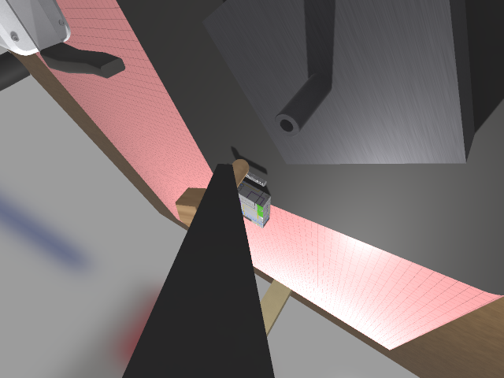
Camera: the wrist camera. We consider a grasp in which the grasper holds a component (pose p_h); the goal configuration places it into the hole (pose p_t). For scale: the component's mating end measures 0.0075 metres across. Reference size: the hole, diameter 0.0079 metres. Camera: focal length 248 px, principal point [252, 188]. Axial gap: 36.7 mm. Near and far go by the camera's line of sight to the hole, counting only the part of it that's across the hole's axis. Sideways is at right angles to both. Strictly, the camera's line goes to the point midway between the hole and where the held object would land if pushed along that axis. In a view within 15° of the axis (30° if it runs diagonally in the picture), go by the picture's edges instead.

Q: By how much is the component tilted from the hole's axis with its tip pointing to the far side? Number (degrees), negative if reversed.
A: +11

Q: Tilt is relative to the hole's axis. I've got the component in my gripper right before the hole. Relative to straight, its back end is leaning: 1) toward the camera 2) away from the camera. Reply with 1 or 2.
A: 1

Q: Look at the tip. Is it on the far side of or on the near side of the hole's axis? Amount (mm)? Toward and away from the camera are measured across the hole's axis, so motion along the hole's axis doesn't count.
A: Near side, 8 mm

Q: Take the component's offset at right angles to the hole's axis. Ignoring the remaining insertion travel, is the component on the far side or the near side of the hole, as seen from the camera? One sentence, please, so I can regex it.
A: It is on the near side.
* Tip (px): [244, 162]
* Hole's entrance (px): [286, 125]
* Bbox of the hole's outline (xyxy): [280, 119, 293, 131]
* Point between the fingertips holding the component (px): [224, 186]
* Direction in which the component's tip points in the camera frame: [0.45, -0.69, 0.58]
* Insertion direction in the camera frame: [0.56, -0.72, 0.41]
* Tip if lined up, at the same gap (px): [246, 174]
